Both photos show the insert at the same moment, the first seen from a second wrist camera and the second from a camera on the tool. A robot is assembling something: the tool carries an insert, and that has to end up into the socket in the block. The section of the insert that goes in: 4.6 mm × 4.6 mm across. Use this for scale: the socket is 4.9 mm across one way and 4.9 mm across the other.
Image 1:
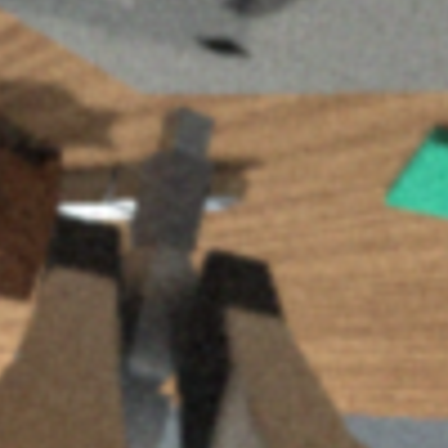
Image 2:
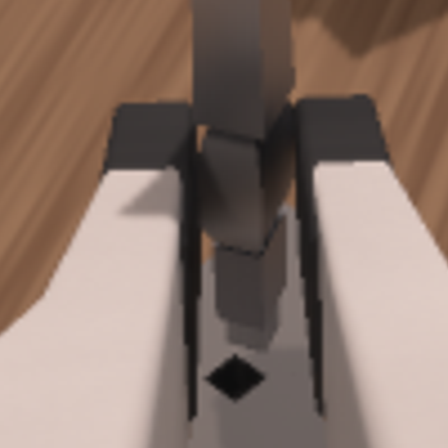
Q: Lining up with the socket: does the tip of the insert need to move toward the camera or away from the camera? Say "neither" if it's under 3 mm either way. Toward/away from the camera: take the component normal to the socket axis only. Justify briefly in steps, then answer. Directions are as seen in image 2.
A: Image 2: leading end at (253, 334), socket at (235, 378)
Image 1: leading end at (189, 114), socket at (222, 46)
Let g be the gap along the axis, d the offset away from image 2's camera, and s the offset to the right in image 2
s ≈ 2.3 mm
In image 2 it looks 4.8 mm out along the axis: 0.65 g + 0.76 d - 0.01 s = 4.8
In image 1 it looks 8.6 mm out along the axis: 0.95 g + 0.31 d - 0.03 s = 8.6
Solving: g = 9.8 mm, d = -2.0 mm
So: neither
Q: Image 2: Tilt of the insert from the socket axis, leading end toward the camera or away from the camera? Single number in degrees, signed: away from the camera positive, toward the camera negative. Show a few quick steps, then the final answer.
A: Leading end at (253, 334)
30 mm back along its center line: (246, 133)
If it were straight, that would be at (246, 133)
The difference has a component of 0.0 px away from the camera
At about 6.75 px/mm, that's 0.0 / 6.75 = 0.0 mm
Its back end leans asin(0.0 / 30) = 0° that way
So: 0
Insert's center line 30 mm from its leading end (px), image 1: (136, 355)
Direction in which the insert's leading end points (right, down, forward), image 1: [0.21, -0.98, 0.06]
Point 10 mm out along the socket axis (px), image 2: (232, 320)
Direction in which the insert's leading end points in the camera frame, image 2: [0.00, 0.66, 0.75]
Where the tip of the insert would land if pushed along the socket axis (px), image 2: (255, 390)
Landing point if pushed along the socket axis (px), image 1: (206, 37)
